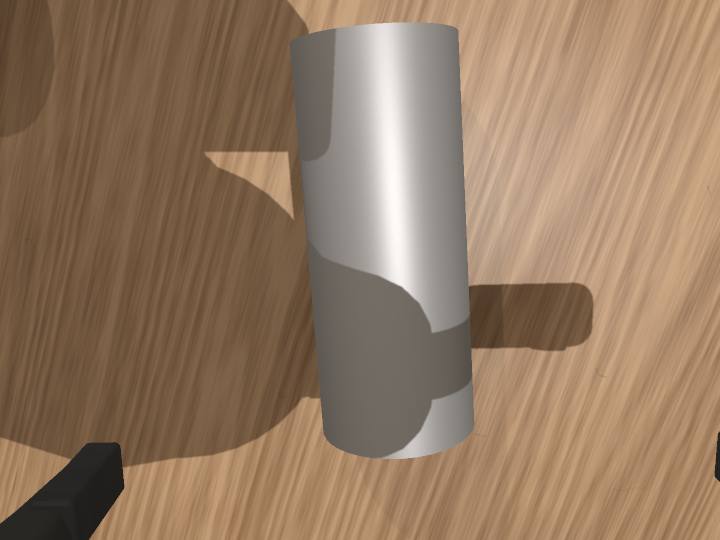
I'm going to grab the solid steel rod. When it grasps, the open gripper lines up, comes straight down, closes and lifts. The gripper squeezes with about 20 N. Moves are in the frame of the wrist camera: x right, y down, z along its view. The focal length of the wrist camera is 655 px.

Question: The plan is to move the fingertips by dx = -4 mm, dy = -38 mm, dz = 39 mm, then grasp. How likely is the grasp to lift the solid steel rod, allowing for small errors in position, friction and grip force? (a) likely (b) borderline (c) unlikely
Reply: b

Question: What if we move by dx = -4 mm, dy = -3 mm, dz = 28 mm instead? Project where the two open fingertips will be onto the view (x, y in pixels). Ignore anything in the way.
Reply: (152, 413) and (623, 403)

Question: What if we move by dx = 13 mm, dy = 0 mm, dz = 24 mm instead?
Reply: (230, 431) and (716, 420)

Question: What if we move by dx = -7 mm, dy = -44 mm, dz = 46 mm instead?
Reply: (163, 225) and (578, 215)

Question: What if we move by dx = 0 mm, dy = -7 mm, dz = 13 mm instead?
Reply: (148, 409) and (677, 398)
